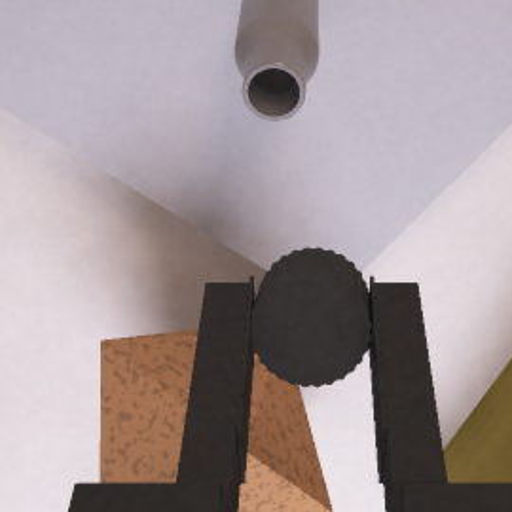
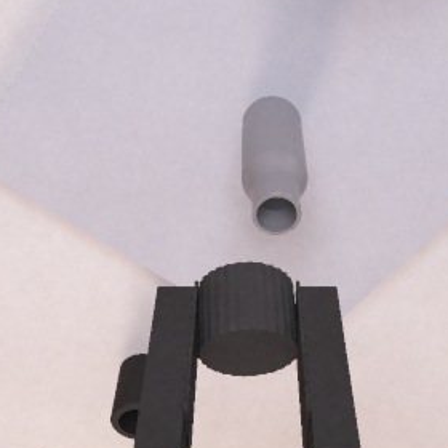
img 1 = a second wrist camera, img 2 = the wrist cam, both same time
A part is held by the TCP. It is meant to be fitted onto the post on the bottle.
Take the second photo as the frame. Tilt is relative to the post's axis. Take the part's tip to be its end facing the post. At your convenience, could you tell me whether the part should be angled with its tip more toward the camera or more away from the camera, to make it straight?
Away

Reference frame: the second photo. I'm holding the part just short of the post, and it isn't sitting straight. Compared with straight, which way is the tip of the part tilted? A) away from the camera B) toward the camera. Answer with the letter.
B

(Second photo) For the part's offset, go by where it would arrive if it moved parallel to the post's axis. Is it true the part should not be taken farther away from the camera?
No

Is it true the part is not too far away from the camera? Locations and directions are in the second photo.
Yes
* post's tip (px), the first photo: (273, 92)
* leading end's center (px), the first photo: (313, 301)
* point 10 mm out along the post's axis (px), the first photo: (272, 118)
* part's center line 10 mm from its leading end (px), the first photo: (311, 323)
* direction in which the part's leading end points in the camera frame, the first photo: [0.04, -0.33, 0.94]
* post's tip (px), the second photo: (276, 214)
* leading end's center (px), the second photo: (245, 288)
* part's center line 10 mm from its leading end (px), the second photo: (247, 337)
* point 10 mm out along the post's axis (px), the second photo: (277, 238)
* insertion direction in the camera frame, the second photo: [0.00, -0.63, 0.78]
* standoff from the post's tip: 45.0 mm
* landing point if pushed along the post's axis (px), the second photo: (245, 167)
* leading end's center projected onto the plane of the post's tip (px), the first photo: (313, 153)
